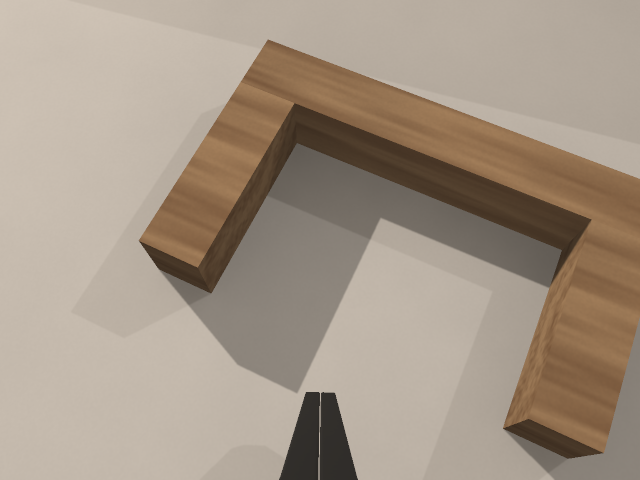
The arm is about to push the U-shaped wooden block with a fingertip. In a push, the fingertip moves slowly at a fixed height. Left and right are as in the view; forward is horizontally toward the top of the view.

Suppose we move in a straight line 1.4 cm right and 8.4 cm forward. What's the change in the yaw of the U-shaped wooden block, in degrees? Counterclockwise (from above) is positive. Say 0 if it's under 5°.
-12
